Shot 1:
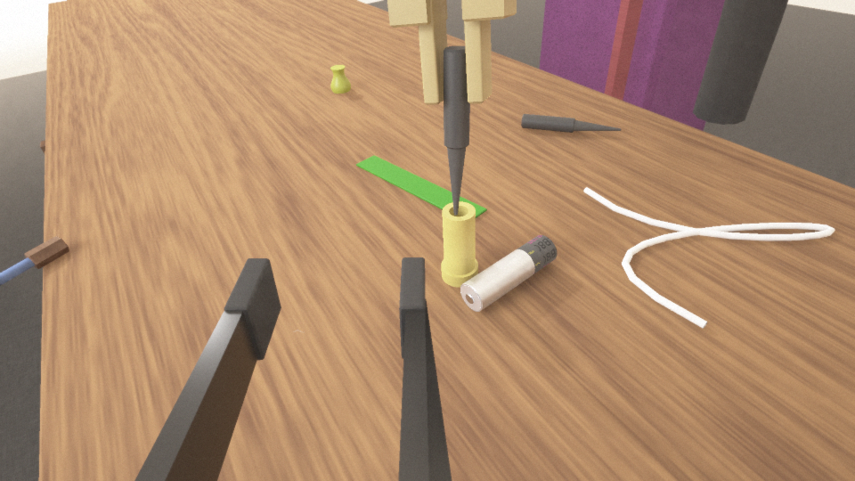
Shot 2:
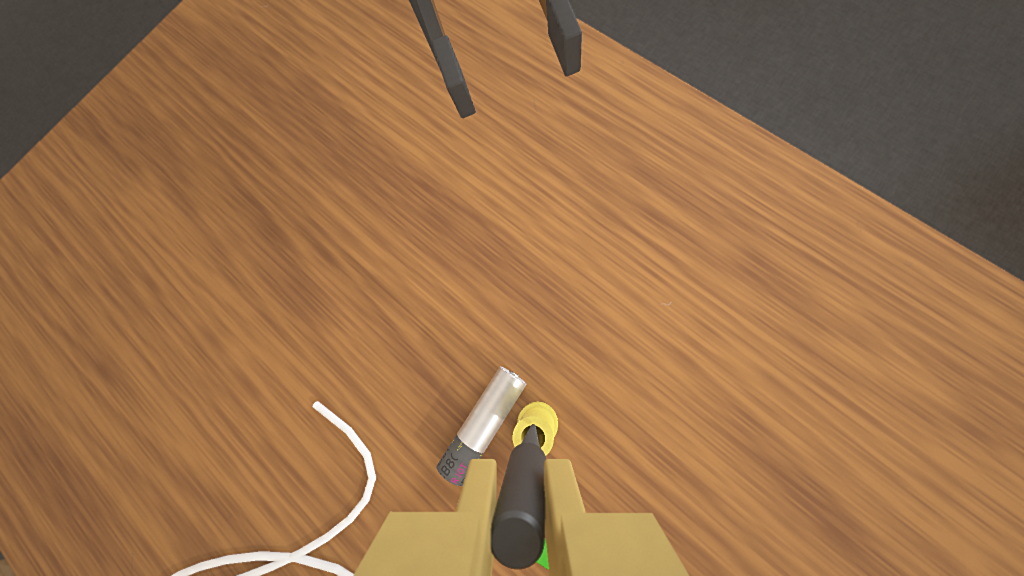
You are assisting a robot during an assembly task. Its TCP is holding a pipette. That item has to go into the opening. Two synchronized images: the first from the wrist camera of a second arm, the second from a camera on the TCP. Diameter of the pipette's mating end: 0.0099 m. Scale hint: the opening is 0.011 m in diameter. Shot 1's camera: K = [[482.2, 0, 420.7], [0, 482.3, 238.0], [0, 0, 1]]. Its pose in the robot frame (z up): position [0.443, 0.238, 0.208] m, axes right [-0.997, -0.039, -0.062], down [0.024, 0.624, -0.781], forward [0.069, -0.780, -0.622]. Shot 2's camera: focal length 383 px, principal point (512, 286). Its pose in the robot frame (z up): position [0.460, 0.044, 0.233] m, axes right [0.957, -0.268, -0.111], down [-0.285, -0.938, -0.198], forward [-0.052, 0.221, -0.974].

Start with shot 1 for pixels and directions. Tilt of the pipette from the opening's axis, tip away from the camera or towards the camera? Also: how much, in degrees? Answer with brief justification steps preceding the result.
If it were straight, the pipette would be seen about 54° from end-on
It's seen about 62° from end-on
Its tail end leans 62 - 54 = 8° away from the camera, so its tip points towards the camera
=> 8 degrees towards

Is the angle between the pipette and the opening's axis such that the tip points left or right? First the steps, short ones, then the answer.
Tip at (455, 214)
50 mm back along its center line: (456, 126)
If it were straight, that would be at (454, 131)
The difference has a component of 2.6 px right
At about 2.02 px/mm, that's 2.6 / 2.02 = 1.3 mm
Its tail end leans asin(1.3 / 50) = 1° that way, so its tip points left
=> left

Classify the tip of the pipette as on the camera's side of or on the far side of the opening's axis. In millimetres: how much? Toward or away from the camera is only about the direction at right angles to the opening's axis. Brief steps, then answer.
Tip at (455, 214), opening at (458, 211)
Gap along the axis ≈ 1.5 mm
Pushed straight in, it lands at (455, 216)
Its miss has a component of 5.3 px towards the camera
Scale that way ≈ 1.04 px/mm
Offset = 5.3 / 1.04 = 5.1 mm
=> 5.1 mm to the camera's side
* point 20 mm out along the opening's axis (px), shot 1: (458, 180)
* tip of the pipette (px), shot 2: (533, 426)
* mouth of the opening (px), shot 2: (533, 437)
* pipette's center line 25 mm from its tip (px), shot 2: (530, 445)
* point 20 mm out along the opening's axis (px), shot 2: (530, 447)
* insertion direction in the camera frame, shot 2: [0.11, 0.20, 0.97]
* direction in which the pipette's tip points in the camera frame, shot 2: [0.10, 0.06, 0.99]
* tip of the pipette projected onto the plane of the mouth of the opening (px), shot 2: (533, 425)
